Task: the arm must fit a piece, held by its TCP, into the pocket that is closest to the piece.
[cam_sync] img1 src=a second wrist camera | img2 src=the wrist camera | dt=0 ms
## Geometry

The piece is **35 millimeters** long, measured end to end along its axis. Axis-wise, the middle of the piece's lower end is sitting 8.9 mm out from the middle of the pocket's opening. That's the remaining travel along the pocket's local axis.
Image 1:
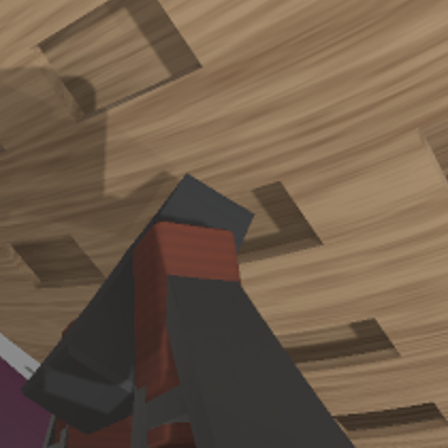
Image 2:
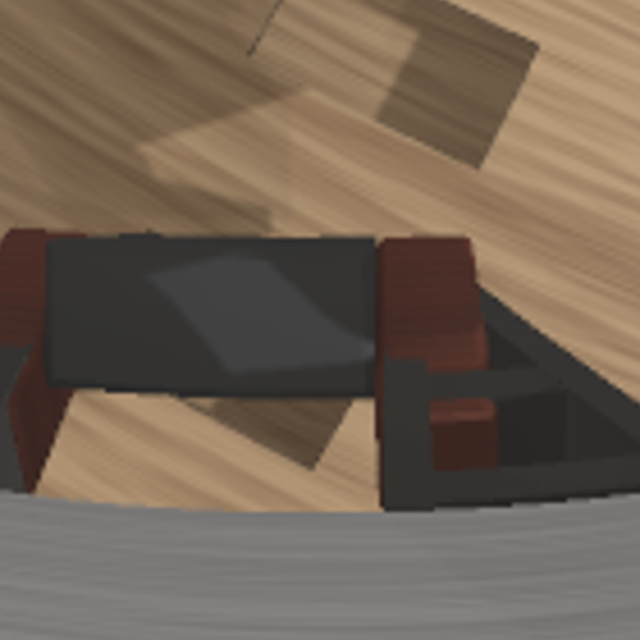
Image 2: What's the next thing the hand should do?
Roll the piece 29° clockwise, as seen from its tail end. Move the piece 4 mm left and 8 mm down in the image. Then guide it straight in.
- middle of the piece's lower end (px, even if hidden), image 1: [186, 232]
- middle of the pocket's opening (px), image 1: [231, 233]
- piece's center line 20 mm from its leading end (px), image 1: [133, 319]
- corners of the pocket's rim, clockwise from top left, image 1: [147, 217], [279, 180], [323, 244], [191, 272]
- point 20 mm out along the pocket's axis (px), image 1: [191, 314]
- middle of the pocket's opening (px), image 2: [228, 351]
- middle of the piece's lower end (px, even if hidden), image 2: [256, 291]
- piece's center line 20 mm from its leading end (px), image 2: [231, 307]
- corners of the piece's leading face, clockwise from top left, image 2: [143, 240], [369, 243], [372, 338], [143, 335]
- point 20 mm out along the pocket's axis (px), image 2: [199, 376]
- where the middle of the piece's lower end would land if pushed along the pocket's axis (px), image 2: [265, 285]
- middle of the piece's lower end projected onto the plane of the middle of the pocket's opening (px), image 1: [205, 199]
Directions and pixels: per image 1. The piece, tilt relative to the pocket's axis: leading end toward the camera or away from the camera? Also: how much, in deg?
0°
